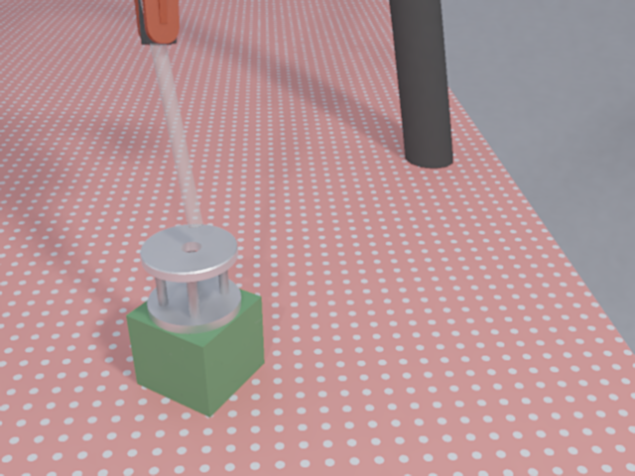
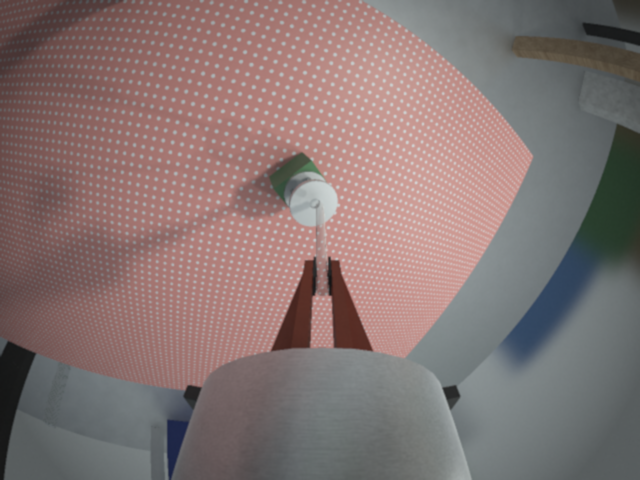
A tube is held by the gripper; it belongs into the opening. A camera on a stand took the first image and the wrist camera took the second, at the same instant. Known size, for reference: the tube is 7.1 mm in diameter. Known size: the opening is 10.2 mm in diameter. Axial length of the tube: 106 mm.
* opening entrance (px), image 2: [314, 203]

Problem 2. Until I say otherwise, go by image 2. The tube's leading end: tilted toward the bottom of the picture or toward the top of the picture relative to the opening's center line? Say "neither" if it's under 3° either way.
neither

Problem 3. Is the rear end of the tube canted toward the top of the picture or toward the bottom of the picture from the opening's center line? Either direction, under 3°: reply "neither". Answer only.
neither
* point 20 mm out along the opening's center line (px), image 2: [321, 212]
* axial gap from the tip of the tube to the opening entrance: 11.8 mm

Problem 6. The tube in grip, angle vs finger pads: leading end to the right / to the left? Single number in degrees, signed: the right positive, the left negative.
-1
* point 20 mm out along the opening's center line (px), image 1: [187, 210]

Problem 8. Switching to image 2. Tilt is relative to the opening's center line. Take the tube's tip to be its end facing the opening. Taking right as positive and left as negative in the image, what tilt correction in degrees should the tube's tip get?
-16°

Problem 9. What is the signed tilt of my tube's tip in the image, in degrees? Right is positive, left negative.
16°

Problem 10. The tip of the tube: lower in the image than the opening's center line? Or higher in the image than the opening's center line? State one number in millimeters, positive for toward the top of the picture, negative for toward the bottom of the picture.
2.8

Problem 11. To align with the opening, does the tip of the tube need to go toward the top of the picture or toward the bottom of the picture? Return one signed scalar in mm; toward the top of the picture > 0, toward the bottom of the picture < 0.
-2.8
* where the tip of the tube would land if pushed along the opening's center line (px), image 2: [316, 200]
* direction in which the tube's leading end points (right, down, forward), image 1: [0.15, 0.94, 0.30]
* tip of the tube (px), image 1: [195, 225]
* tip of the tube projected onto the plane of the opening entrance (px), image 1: [197, 246]
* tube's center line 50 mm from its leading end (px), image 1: [174, 121]
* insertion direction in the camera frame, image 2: [-0.28, -0.51, 0.81]
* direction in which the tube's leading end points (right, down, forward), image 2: [-0.02, -0.56, 0.83]
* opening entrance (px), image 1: [191, 247]
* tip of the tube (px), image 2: [319, 205]

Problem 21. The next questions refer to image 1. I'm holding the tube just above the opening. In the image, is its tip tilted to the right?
Yes

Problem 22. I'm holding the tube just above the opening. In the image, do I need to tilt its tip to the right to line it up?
No
